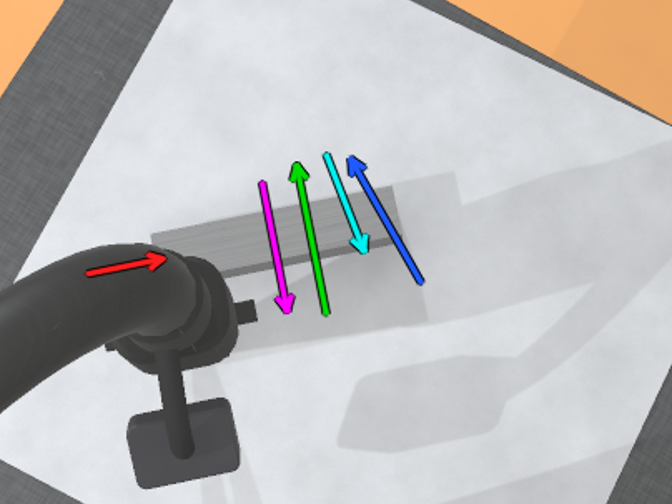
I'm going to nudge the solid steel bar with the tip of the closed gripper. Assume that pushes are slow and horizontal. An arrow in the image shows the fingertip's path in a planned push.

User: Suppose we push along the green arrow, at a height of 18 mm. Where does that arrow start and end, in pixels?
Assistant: From [326, 313] to [296, 165]

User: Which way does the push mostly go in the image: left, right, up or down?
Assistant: up

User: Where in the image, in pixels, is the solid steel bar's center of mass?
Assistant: [277, 238]

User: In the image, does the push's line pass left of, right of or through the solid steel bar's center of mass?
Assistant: Right of it

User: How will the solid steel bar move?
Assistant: It slides, and turns counterclockwise by about 45° (seen from above).
